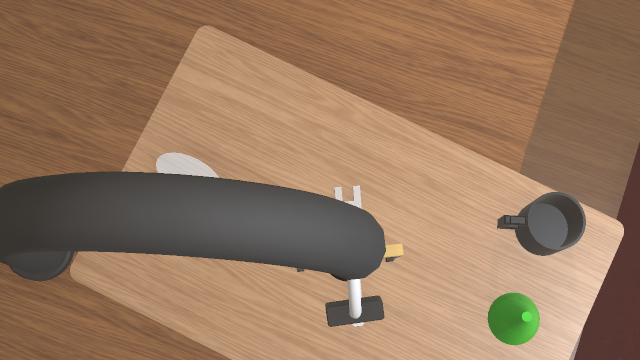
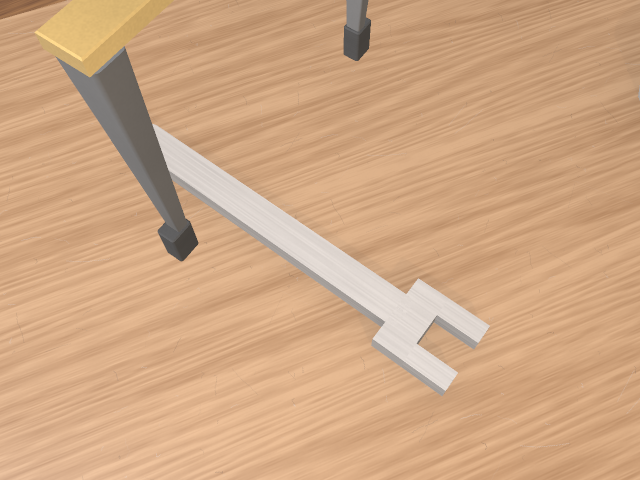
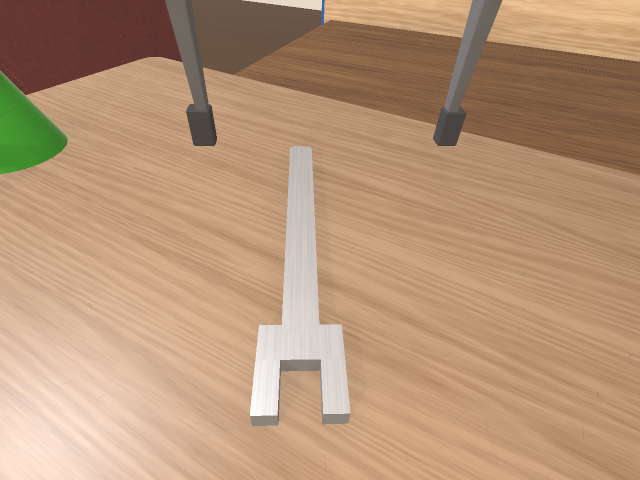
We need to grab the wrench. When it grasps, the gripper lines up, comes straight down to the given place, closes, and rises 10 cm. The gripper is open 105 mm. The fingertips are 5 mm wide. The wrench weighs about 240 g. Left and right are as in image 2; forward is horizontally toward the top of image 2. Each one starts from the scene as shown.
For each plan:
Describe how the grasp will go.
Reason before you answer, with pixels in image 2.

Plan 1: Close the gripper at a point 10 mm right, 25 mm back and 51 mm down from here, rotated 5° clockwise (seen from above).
Open fingertips: (224, 335) and (377, 175)
Their height above the table: 4 mm
Way in: clear.
The fingers overlap it by 5 mm from their tips.
Width at the pads: 15 mm
Once gripped, the pads press on it head-on.
Weight: about 240 g
Center of mass: (305, 249), 0 mm horizontally from the middle of where it's gripped
The pads can hold that.
Answer: It's held firmly, and lifts cleanly.

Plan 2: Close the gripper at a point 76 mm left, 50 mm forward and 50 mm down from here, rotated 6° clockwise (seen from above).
Open fingertips: (53, 185) and (210, 57)
Their height above the table: 4 mm
Way in: clear.
Between the pads: nothing. They close 9 mm to the side of it.
Answer: The fingers miss it, and close on air.

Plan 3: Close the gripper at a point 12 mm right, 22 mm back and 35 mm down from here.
Open fingertips: (231, 324) and (373, 147)
Their height above the table: 19 mm
Way in: clear.
Between the pads: nothing. They close 10 mm short of it.
Answer: The fingers miss it, and close on air.

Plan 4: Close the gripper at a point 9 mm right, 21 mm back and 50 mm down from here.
Open fingertips: (230, 334) and (366, 164)
Their height above the table: 5 mm
Way in: clear.
The fingers overlap it by 5 mm from their tips.
Width at the pads: 15 mm
Once gripped, the pads press on it head-on.
Weight: about 240 g
Center of mass: (305, 249), 2 mm horizontally from the middle of where it's gripped
The pads can hold that.
Answer: It's held firmly, and lifts cleanly.

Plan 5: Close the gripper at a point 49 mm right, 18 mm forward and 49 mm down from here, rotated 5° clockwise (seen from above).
Open fingertips: (316, 243) and (451, 101)
Their height above the table: 6 mm
Way in: a finger hits the wrench at (310, 237).
Answer: A finger hits the wrench on the way in.

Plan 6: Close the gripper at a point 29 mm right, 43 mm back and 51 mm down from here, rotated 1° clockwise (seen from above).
Open fingertips: (275, 386) and (412, 206)
Their height above the table: 3 mm
Way in: clear.
The fingers overlap it by 6 mm from their tips.
Width at the pads: 15 mm
Once gripped, the pads press on it head-on.
Weight: about 240 g
Center of mass: (305, 249), 27 mm horizontally from the middle of where it's gripped
The pads can hold that.
Answer: It's held firmly, and lifts cleanly.

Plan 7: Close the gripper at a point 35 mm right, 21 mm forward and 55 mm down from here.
Open fingertips: (294, 249) and (413, 100)
Their height above the table: -1 mm
Way in: a finger hits the wrench at (287, 238).
Answer: A finger hits the wrench on the way in.
